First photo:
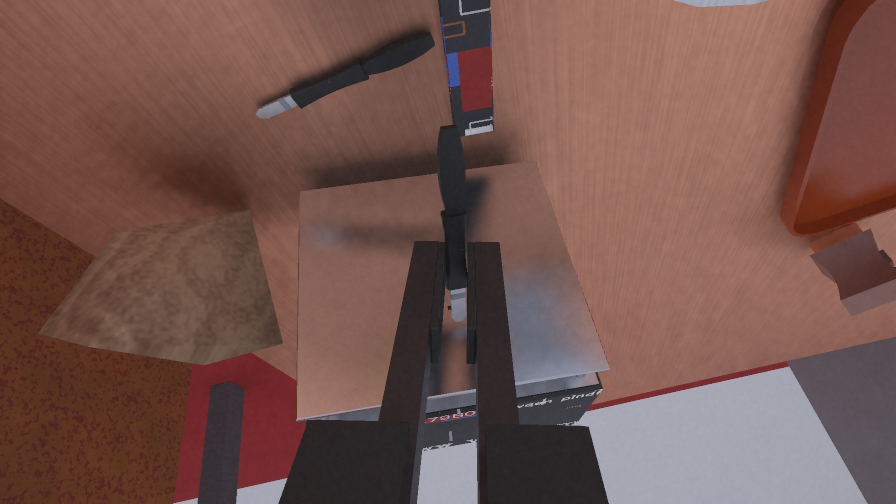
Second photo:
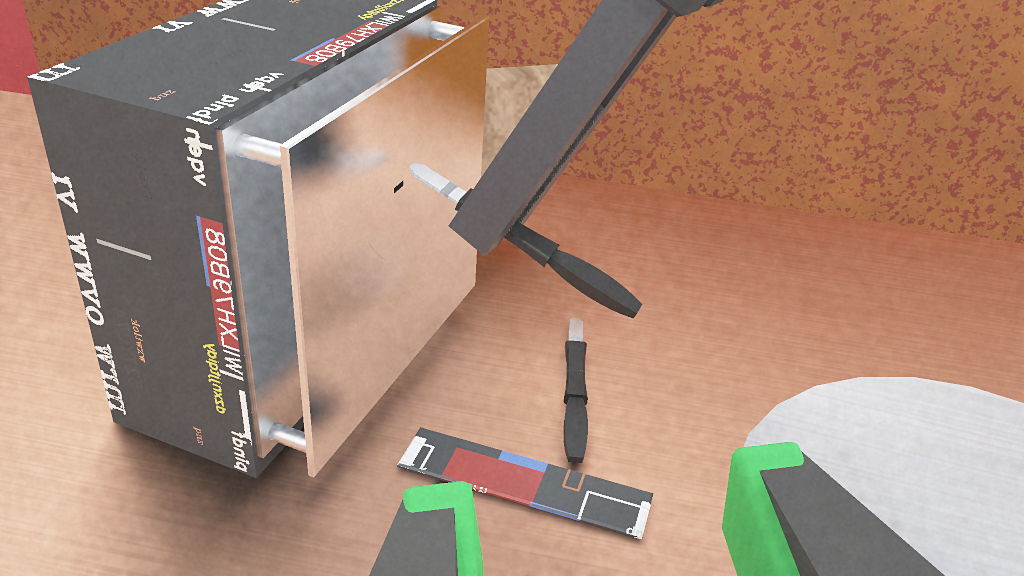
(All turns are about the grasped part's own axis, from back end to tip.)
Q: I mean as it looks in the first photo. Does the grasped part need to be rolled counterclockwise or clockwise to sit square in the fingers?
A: clockwise
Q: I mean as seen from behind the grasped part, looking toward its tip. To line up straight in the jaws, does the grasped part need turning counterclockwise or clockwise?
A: clockwise
